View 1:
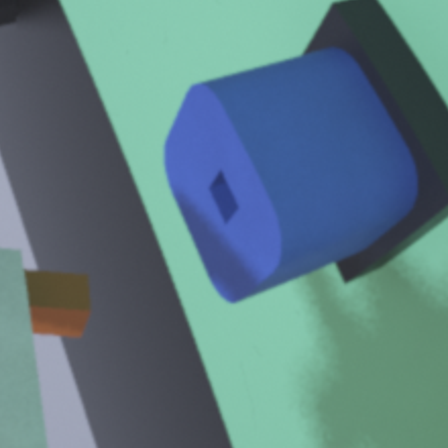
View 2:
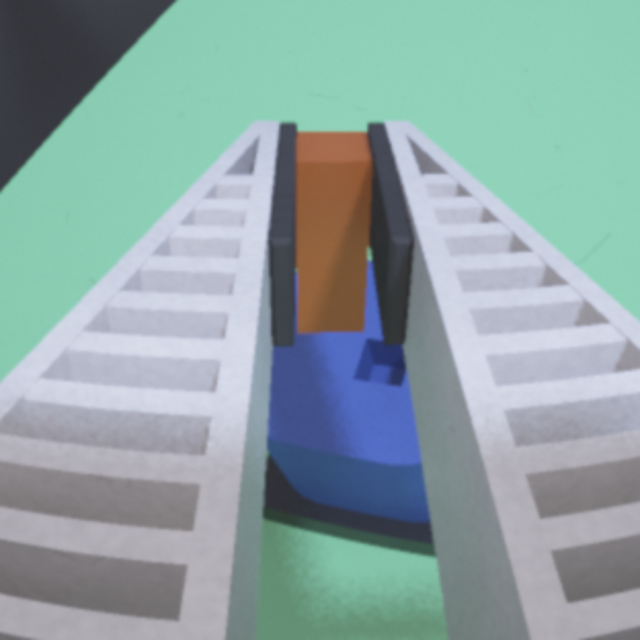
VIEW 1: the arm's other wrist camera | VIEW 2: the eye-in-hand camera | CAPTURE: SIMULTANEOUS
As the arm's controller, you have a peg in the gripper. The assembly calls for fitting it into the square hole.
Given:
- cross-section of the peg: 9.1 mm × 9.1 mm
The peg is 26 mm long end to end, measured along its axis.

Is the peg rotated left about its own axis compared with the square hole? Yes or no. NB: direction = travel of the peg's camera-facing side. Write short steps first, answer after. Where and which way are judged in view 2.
Across its tip, its midline runs from (297, 312) to (362, 312)
Matched to the square hole, that would run from (300, 306) to (360, 319)
So it's rolled about 20° right
Answer: No
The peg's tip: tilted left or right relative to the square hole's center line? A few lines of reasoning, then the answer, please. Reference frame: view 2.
Tip at (330, 312)
20 mm back along its center line: (332, 189)
If it were straight, that would be at (299, 222)
The difference has a component of 40.4 px right
At about 8.04 px/mm, that's 40.4 / 8.04 = 5.0 mm
Its back end leans asin(5.0 / 20) = 14° that way, so its tip points left
Answer: Left
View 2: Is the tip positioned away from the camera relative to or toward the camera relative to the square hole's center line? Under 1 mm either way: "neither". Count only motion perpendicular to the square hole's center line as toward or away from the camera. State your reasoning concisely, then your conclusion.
View 2: tip at (330, 312), square hole at (383, 361)
View 1: tip at (84, 306), square hole at (223, 197)
Let g be the gap along the axis, d the offset away from view 2's camera, and s the offset to the right in view 2
s ≈ -6.0 mm
In view 2 it looks 8.8 mm out along the axis: 0.5 g + 0.86 d + 0.04 s = 8.8
In view 1 it looks 32.4 mm out along the axis: 0.9 g + 0.32 d - 0.29 s = 32.4
Solving: g = 38.2 mm, d = -11.7 mm
Answer: Toward
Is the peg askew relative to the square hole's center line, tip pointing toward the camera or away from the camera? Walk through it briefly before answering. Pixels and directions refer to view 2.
Tip at (330, 312)
20 mm back along its center line: (332, 189)
If it were straight, that would be at (299, 222)
The difference has a component of 30.3 px away from the camera
At about 5.75 px/mm, that's 30.3 / 5.75 = 5.3 mm
Its back end leans asin(5.3 / 20) = 15° that way, so its tip points toward the camera
Answer: Toward
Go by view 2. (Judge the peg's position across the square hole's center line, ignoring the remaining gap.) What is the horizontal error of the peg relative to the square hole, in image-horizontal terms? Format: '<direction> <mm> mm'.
left 6.0 mm
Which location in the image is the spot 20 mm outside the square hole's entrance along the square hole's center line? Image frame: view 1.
(142, 223)
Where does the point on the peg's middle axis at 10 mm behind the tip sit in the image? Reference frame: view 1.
(35, 302)
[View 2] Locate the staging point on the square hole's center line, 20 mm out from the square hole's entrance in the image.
(369, 306)
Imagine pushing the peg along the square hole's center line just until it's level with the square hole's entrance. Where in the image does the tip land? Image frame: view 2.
(368, 421)
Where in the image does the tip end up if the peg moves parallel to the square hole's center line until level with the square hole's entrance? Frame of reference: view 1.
(248, 249)
